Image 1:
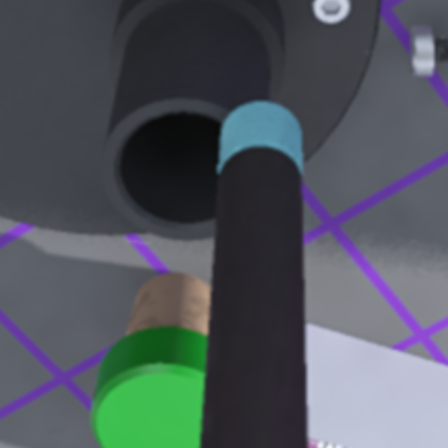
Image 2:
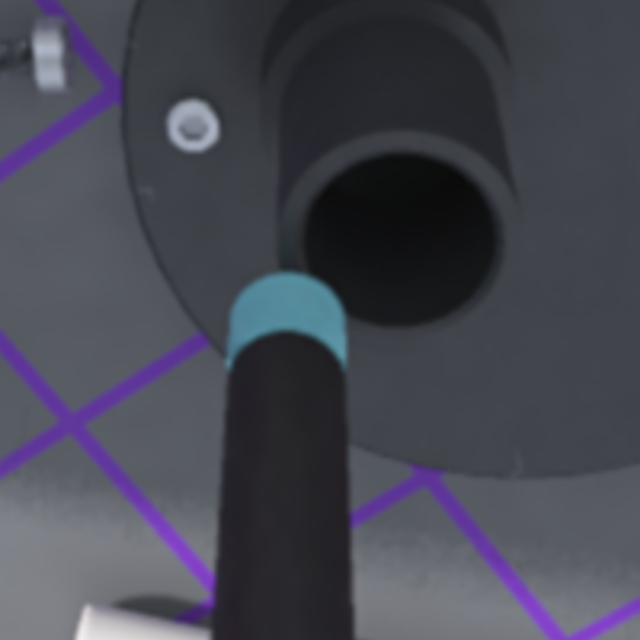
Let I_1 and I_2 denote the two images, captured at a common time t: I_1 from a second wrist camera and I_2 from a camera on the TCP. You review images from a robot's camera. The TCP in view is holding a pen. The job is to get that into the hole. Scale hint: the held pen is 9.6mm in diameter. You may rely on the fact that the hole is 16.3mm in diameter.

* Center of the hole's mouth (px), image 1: [185, 172]
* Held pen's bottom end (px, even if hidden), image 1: [261, 132]
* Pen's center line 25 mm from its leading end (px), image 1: [258, 251]
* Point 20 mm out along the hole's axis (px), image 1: [174, 266]
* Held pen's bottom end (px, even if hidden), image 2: [287, 319]
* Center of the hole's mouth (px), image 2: [399, 245]
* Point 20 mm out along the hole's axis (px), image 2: [410, 358]
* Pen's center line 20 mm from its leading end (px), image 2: [285, 438]
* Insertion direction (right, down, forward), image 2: [0.03, -0.45, 0.89]
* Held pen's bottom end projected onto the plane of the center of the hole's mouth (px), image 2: [287, 313]
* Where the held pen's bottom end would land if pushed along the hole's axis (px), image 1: [261, 128]
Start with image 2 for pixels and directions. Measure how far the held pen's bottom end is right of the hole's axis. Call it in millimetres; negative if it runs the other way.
-9.7
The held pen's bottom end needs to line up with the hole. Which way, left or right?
Right
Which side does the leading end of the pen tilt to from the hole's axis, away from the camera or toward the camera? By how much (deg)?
0°
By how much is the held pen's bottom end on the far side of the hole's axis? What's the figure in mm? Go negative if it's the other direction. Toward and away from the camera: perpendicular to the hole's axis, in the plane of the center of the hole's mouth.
+6.0
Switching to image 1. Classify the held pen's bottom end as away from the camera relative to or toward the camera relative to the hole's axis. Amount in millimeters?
Toward, 7.0 mm
